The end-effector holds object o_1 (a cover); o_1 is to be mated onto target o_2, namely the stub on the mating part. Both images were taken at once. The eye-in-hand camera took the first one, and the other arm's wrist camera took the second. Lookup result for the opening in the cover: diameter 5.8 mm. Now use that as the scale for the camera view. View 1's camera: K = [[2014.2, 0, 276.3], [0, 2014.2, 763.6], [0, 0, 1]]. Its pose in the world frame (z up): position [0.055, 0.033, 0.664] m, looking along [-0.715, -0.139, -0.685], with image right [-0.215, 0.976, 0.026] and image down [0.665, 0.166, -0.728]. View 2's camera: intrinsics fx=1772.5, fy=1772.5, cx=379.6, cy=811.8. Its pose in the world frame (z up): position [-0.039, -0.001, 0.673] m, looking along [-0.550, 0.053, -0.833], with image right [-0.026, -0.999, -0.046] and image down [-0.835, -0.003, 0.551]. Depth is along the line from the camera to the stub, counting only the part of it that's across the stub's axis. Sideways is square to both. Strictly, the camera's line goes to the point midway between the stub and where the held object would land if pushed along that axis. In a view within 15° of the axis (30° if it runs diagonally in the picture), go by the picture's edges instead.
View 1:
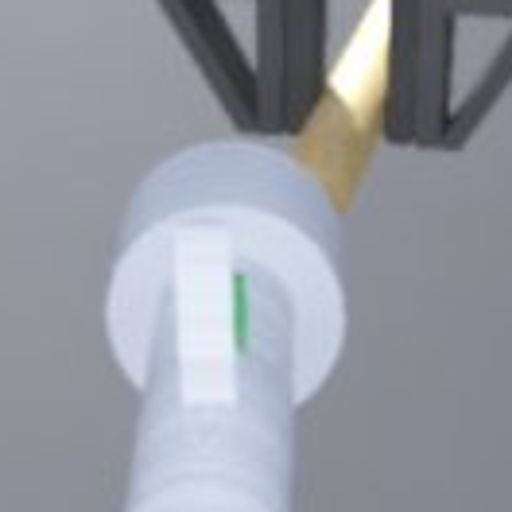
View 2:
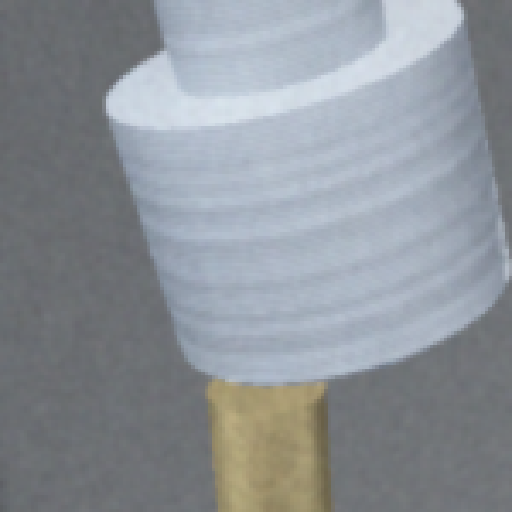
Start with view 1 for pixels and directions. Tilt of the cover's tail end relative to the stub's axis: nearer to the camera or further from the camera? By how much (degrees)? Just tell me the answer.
nearer, 5°
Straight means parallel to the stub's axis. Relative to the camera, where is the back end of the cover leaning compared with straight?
Toward the camera
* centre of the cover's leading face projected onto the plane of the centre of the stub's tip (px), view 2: [348, 377]
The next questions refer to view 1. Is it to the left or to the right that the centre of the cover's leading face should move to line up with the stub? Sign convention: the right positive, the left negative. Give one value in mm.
+3
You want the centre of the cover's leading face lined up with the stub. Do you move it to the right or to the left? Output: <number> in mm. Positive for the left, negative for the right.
-3
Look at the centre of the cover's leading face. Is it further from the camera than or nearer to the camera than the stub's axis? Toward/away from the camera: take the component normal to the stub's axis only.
further
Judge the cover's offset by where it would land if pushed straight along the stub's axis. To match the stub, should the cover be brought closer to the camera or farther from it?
Closer
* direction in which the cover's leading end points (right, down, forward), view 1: [0.02, -0.61, 0.79]
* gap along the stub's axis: 3 mm
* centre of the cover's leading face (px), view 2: [345, 308]
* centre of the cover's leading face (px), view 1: [232, 248]
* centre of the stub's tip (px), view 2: [266, 388]
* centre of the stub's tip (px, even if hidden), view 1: [296, 222]
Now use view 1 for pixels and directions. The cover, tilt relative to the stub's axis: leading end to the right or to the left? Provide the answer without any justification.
left
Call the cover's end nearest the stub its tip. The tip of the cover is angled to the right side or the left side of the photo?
It is angled to the left side.
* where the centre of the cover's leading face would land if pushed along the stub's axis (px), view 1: [243, 229]
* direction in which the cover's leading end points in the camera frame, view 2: [0.22, 0.76, 0.61]
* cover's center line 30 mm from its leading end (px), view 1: [212, 468]
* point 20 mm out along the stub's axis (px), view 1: [228, 351]
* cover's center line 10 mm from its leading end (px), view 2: [287, 79]
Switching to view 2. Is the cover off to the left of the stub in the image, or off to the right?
It's off to the right.
